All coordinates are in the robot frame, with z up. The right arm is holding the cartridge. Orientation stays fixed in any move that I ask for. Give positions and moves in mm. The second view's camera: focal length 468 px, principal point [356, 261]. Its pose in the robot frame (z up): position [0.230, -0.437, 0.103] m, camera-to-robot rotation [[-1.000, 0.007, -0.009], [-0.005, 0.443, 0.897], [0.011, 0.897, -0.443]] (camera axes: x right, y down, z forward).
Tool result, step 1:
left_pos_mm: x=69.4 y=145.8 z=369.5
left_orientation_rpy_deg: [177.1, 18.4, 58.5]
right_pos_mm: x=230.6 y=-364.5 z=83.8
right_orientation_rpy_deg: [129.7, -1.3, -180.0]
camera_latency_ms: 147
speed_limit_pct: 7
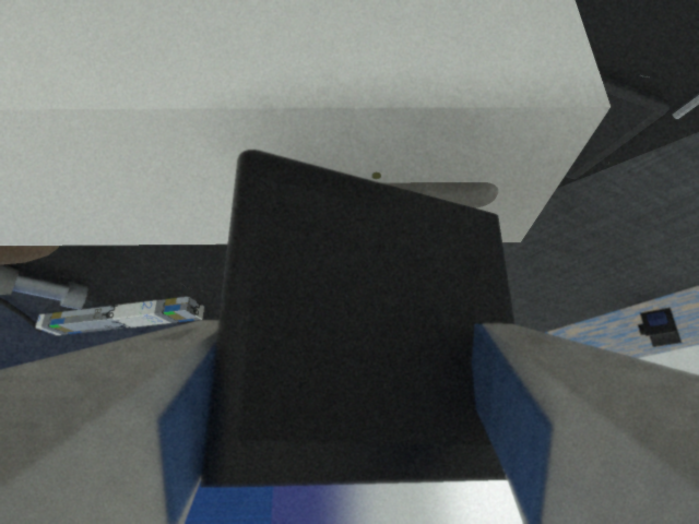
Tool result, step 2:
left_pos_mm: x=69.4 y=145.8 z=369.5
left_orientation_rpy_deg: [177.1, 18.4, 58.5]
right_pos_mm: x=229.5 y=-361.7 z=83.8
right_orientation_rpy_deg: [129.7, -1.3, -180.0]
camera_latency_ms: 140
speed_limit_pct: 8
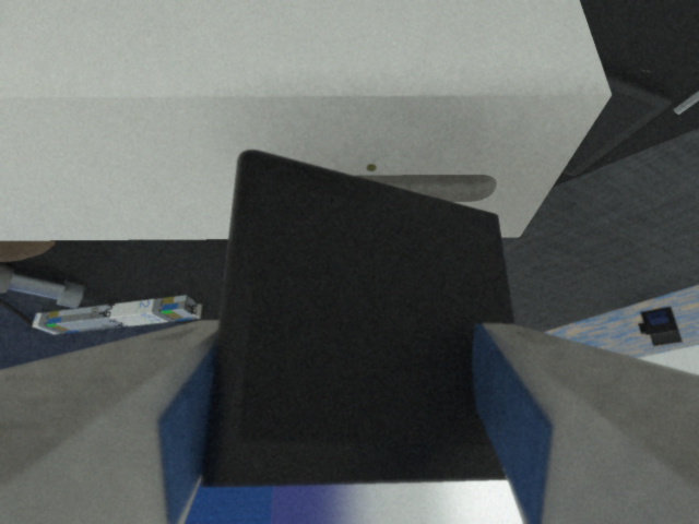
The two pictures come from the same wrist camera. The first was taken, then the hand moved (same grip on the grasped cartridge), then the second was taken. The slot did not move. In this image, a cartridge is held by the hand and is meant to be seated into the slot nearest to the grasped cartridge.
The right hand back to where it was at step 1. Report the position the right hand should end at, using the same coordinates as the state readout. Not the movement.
x=230.6 y=-364.5 z=83.8

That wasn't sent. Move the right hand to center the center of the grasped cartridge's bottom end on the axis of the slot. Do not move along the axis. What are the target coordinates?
x=230.8 y=-346.1 z=83.8

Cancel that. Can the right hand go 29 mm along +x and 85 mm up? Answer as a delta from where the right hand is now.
x=29.0 y=0.0 z=85.0
